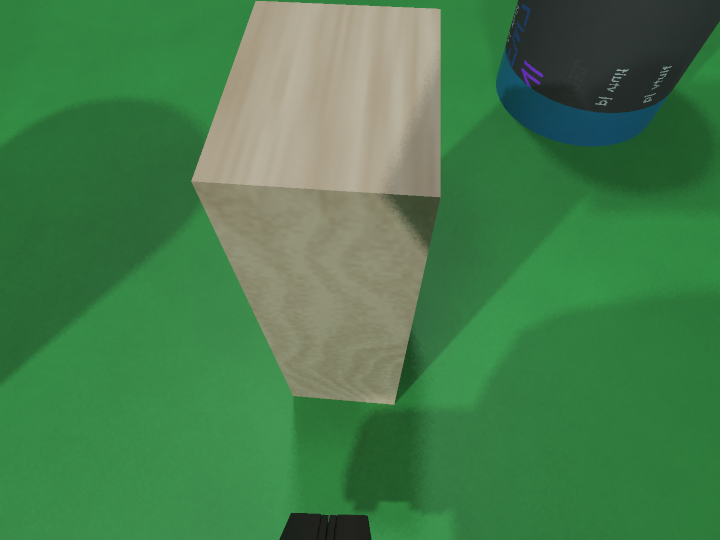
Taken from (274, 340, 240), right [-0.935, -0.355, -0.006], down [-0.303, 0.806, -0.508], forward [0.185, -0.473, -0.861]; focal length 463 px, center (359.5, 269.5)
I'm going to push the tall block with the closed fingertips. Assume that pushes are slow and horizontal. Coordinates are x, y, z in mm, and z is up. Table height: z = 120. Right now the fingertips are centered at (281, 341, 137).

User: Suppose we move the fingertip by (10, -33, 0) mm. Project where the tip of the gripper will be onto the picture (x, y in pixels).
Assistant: (343, 364)

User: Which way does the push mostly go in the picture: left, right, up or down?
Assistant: up

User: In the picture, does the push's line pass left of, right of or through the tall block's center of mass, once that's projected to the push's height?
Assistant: Through it

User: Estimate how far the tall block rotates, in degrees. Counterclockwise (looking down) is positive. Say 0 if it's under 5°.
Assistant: 0

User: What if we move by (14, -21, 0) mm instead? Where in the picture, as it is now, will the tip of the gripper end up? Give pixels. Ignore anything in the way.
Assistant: (306, 406)
